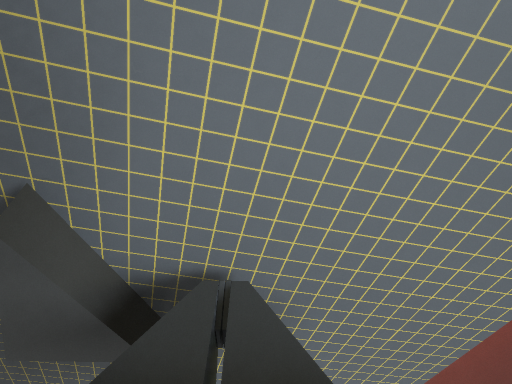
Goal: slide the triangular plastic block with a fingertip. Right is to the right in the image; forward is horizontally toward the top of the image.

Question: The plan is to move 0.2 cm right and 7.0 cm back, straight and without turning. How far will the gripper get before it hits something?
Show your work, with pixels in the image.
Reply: Path of the gripper's tip: (226, 289) to (238, 371)
Height above the table: 0.7 cm to 0.7 cm
Nothing is in the way.
Answer: All the way
